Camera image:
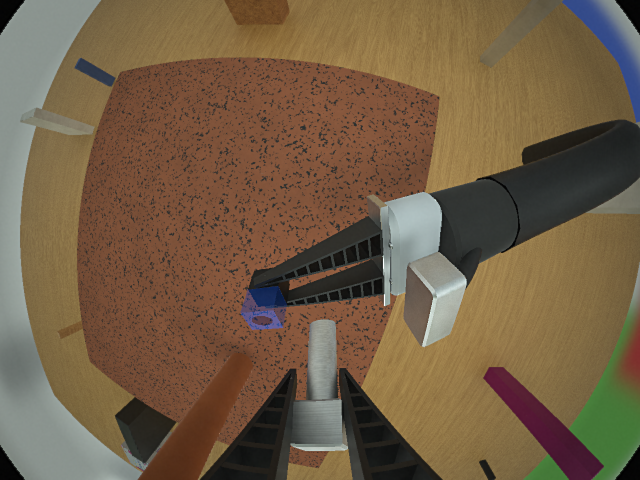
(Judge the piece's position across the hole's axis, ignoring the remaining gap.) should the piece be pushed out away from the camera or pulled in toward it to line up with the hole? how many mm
pushed out away from the camera, 37 mm
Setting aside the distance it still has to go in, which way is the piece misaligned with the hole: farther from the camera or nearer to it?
Nearer
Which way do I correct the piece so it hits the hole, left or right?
left
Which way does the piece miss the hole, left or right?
right
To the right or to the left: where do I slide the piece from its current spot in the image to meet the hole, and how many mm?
To the left, 34 mm
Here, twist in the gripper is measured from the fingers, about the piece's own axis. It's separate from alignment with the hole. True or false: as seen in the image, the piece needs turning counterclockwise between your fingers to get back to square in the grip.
False
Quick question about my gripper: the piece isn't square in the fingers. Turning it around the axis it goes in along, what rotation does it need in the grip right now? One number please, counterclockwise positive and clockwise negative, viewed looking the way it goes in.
-13°
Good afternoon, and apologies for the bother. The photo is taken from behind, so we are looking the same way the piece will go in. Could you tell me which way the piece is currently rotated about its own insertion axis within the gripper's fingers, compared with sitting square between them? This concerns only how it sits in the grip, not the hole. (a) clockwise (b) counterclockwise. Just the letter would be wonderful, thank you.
b
